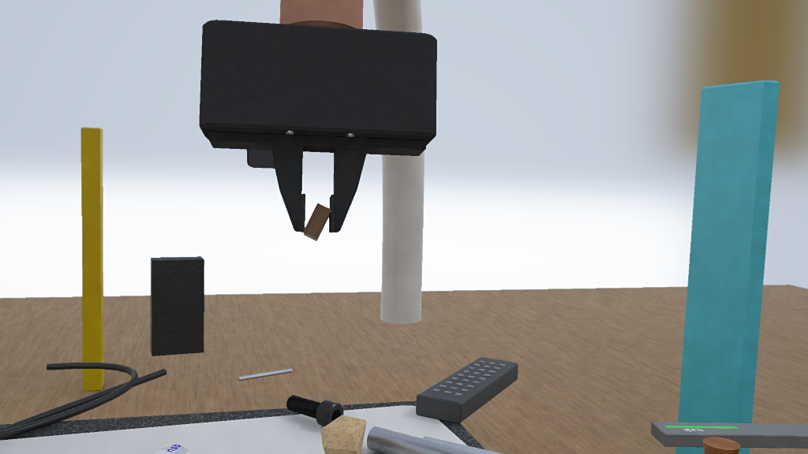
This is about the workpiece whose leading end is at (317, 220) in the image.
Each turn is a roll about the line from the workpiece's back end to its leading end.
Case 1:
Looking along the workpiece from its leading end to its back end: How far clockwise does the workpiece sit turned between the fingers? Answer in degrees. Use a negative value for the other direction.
24.9
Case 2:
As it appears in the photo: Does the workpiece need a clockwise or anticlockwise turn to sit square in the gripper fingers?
anticlockwise
